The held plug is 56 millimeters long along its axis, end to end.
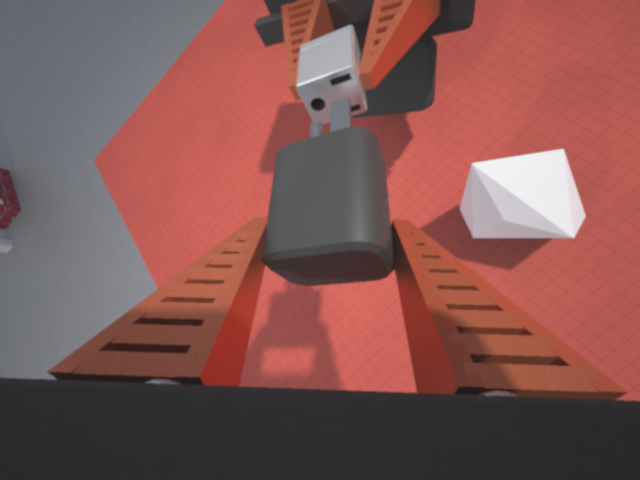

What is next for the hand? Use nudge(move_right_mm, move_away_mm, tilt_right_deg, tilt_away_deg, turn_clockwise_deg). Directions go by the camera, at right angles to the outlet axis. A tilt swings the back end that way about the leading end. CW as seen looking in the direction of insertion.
nudge(0.0, 0.0, 0, 0, 0)
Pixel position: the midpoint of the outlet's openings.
[332, 99]
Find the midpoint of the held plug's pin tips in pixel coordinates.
[332, 120]
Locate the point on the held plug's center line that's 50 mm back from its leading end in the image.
[329, 250]
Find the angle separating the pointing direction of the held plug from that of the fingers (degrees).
25 degrees
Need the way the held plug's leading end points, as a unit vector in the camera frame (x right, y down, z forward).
[0.03, -0.90, 0.44]
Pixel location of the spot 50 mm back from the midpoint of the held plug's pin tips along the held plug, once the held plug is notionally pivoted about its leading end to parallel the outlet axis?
[330, 251]
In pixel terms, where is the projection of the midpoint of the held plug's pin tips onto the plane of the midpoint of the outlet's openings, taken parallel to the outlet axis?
[332, 99]
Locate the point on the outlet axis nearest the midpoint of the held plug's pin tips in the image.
[332, 120]
